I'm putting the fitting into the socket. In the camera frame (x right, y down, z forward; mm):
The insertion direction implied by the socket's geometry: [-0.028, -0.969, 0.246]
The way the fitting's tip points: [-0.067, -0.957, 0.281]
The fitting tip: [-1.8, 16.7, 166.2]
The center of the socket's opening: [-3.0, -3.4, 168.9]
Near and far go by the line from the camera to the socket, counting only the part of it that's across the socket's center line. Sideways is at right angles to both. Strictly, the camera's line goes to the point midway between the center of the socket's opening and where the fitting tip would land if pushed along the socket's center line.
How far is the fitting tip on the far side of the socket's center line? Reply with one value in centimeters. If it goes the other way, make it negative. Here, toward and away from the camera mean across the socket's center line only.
0.2

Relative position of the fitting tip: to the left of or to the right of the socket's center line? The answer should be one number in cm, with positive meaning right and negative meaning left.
0.1

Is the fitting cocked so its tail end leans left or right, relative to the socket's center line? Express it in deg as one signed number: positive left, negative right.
-2

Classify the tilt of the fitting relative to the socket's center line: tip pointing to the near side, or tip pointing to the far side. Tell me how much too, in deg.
far side, 2°
